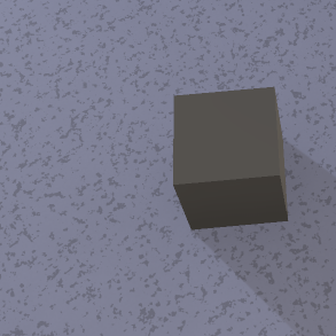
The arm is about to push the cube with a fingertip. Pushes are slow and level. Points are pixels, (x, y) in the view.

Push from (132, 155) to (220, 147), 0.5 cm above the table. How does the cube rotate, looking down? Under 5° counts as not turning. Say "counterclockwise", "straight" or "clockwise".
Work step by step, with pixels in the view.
In the view, it goes mostly right.
The center of mass is at (232, 159). Projected to the push's height, it's at (236, 175).
The push's line passes above the center of mass.
Pushing right, above the center of mass, turns it clockwise.
Answer: clockwise
